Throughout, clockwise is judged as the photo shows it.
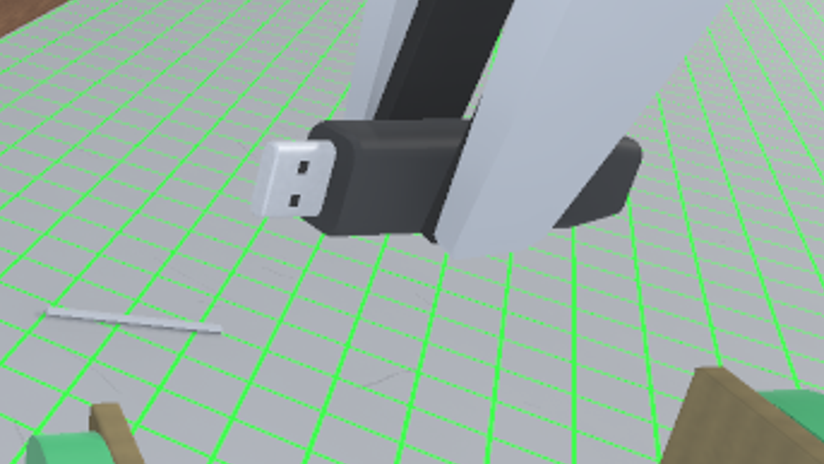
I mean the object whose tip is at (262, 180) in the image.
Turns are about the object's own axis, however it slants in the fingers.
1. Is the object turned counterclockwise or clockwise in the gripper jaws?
counterclockwise
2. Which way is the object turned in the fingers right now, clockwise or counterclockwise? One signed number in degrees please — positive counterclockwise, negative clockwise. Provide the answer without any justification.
+12.6
